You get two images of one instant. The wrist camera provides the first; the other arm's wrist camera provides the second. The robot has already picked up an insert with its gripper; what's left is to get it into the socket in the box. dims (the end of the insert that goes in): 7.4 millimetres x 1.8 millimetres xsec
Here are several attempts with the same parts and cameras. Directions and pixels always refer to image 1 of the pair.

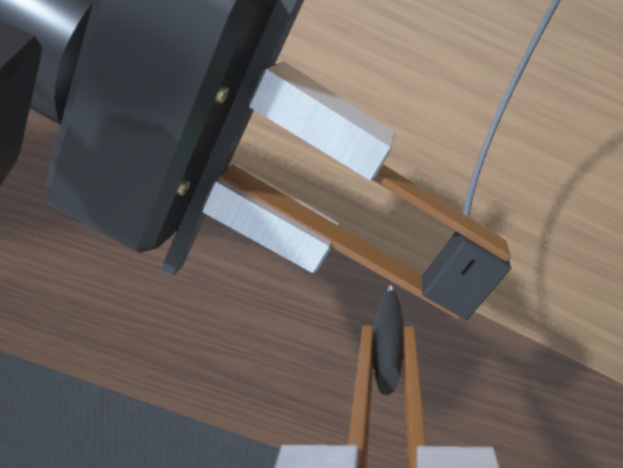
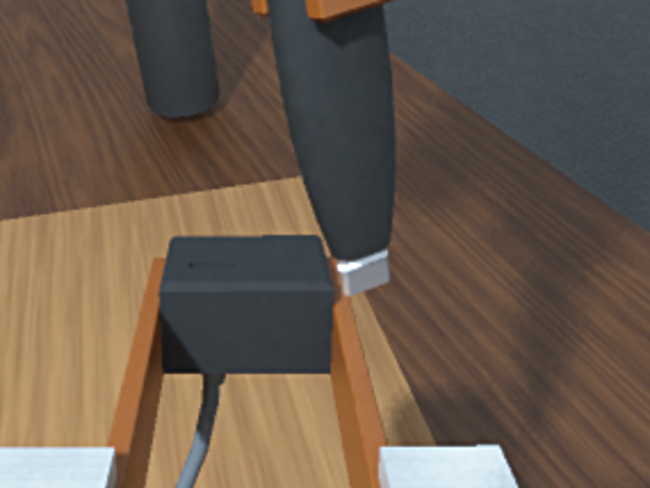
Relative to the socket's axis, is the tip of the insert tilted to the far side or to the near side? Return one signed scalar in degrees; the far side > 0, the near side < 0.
+10
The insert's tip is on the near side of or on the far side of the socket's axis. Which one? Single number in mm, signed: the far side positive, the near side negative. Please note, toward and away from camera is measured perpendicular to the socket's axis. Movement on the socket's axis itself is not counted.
+8
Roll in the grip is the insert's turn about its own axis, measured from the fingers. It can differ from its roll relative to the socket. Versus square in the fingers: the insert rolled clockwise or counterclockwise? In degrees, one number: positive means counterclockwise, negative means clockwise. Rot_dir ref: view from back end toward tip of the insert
-11
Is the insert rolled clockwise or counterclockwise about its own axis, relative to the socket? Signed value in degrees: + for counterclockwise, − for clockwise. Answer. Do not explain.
+20
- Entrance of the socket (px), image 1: (468, 268)

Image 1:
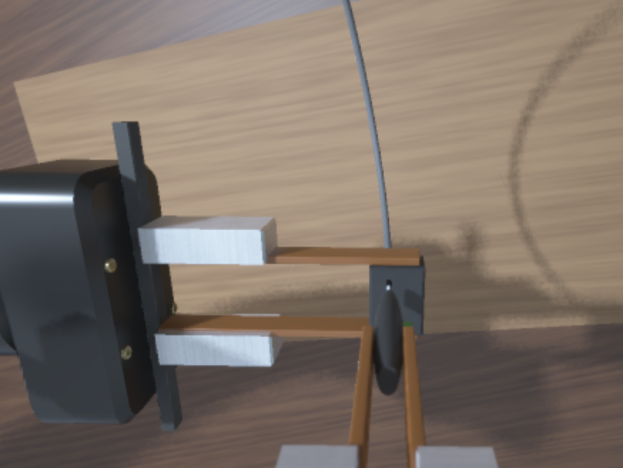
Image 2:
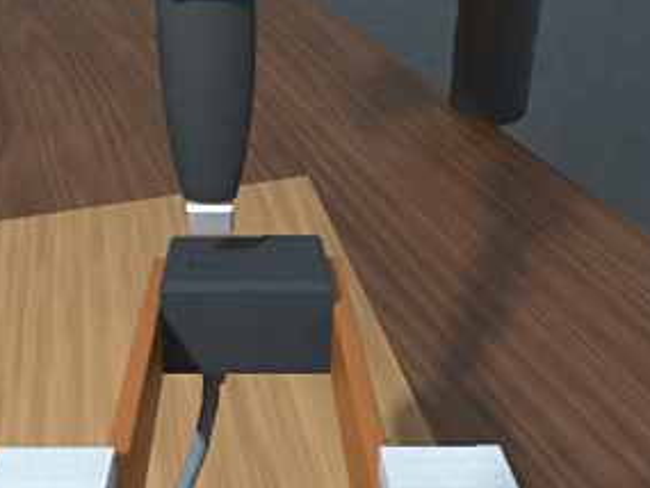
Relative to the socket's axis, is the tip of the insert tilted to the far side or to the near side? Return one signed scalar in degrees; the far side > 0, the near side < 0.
0
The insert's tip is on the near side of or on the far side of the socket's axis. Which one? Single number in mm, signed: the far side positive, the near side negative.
0
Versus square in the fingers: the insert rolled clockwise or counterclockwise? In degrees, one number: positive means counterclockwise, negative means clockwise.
0
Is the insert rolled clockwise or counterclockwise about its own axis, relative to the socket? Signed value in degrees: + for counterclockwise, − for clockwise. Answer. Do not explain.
0
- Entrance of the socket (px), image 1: (388, 289)

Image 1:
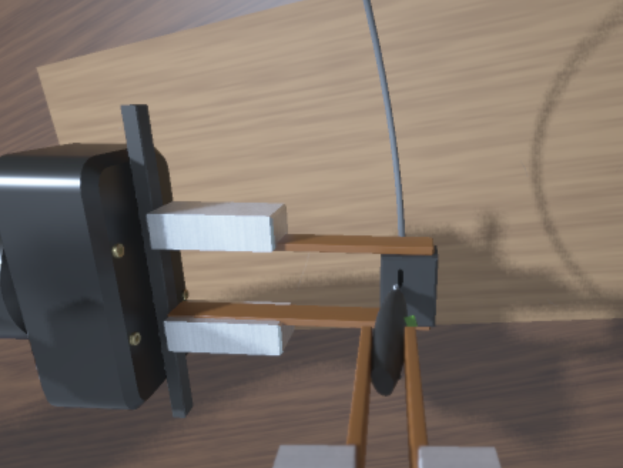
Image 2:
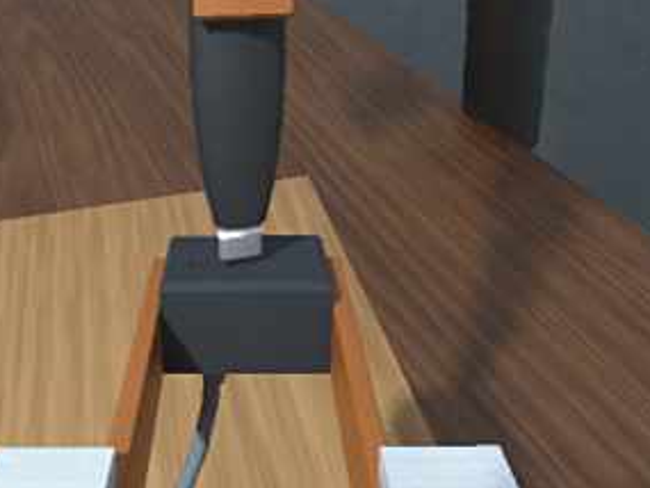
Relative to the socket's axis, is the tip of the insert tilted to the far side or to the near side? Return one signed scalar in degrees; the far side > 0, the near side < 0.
0
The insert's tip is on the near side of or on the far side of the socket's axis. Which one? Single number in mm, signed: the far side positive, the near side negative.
+5
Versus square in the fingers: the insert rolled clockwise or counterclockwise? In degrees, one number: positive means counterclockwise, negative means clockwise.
+20
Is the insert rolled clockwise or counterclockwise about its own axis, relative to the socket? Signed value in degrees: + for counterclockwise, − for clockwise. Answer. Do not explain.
+19
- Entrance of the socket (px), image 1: (400, 279)

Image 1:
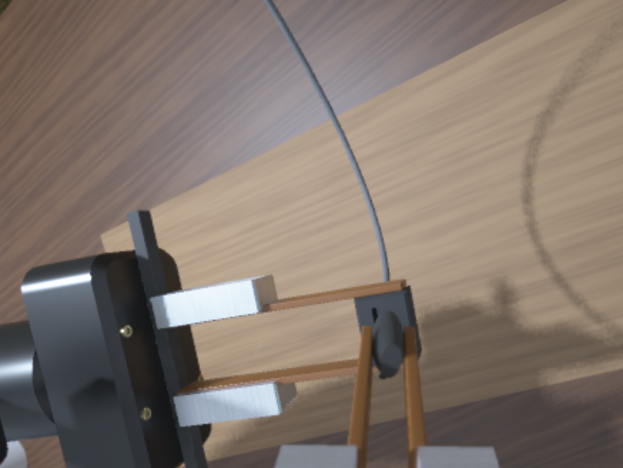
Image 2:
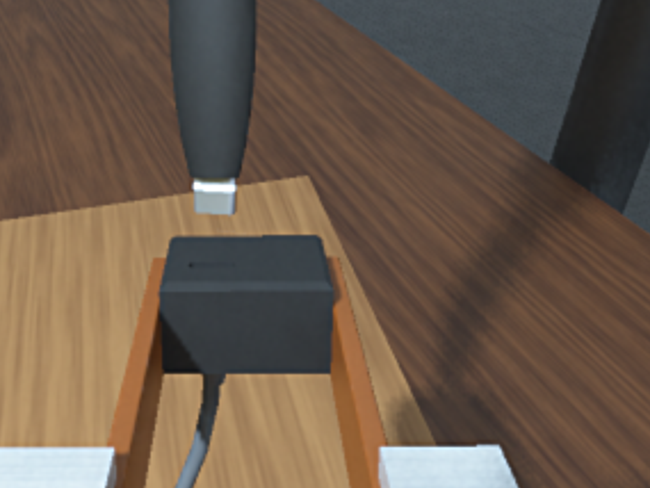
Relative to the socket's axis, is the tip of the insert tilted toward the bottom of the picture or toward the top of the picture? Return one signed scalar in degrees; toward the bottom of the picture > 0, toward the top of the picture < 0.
+2
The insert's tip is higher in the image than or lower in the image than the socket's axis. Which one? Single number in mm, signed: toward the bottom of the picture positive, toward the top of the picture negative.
0
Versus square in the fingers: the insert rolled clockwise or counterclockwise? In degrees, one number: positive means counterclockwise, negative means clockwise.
-10
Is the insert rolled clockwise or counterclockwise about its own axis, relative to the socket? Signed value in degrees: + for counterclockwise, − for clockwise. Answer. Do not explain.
-21
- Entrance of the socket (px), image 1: (375, 317)
